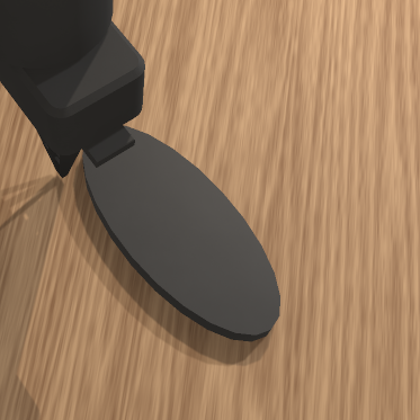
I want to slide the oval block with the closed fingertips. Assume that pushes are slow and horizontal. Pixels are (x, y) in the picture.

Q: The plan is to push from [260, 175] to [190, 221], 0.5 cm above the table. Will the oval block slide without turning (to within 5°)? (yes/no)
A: yes
